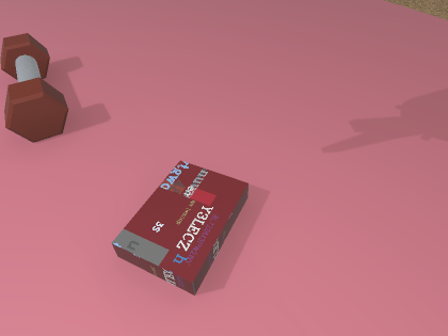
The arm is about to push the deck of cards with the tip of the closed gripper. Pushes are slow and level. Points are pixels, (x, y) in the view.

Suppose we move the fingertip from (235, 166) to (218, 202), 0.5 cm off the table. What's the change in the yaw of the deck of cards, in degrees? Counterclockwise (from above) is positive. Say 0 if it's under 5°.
-7
